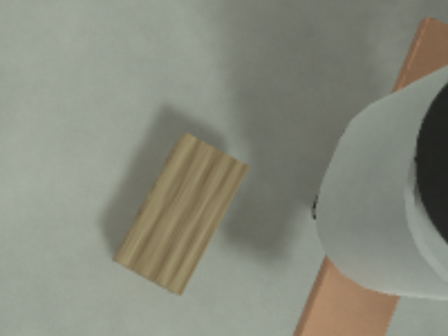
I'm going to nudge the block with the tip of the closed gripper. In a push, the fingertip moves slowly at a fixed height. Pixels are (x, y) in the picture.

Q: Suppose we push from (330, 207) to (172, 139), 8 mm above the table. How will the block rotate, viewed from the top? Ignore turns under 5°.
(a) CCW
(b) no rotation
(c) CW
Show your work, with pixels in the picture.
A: In the picture, it goes mostly left.
The center of mass is at (177, 215).
The push's line passes above the center of mass.
Pushing left, above the center of mass, turns it counterclockwise.
Answer: a
